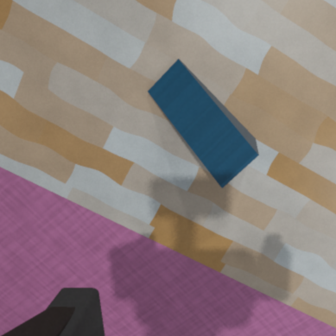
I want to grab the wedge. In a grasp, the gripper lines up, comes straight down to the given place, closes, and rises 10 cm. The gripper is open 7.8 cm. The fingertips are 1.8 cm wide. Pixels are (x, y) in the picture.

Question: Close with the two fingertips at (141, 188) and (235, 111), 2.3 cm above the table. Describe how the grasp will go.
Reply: It's held firmly, and lifts cleanly.
